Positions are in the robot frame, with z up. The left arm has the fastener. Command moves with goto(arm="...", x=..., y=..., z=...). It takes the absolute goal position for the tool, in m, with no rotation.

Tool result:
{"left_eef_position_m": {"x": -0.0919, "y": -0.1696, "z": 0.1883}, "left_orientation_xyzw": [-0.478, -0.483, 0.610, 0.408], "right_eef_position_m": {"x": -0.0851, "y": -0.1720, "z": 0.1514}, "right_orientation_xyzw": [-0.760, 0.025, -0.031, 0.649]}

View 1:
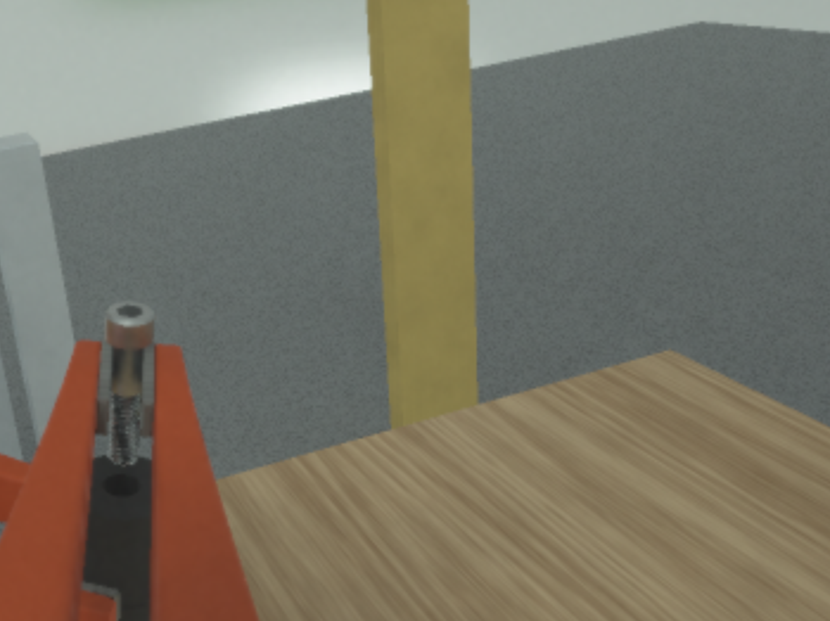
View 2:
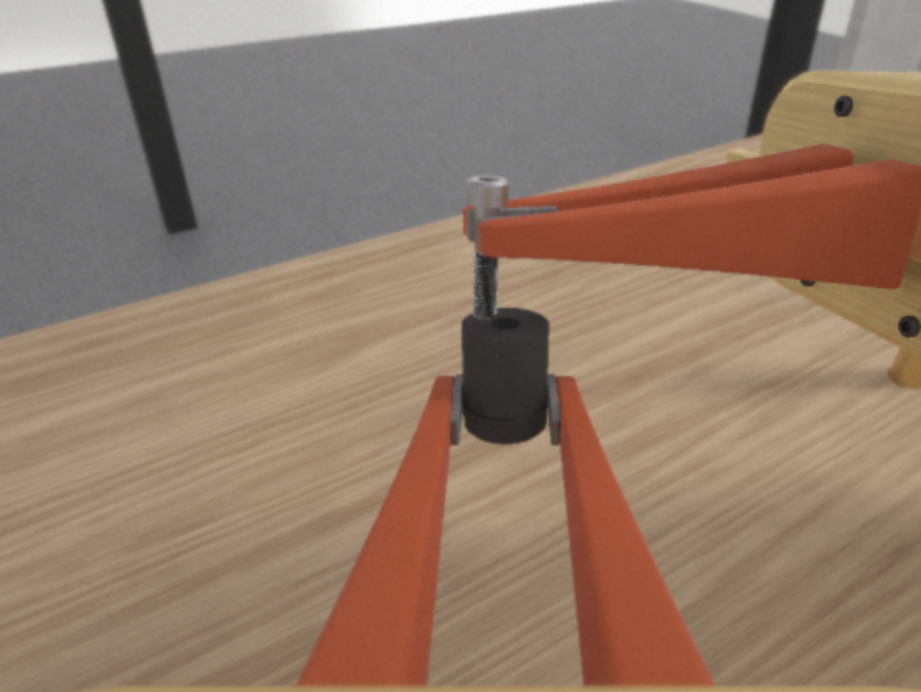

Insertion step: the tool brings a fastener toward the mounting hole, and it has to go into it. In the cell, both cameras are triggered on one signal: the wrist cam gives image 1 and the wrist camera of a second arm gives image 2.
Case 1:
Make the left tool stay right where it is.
goto(arm="left", x=-0.0919, y=-0.1696, z=0.1883)
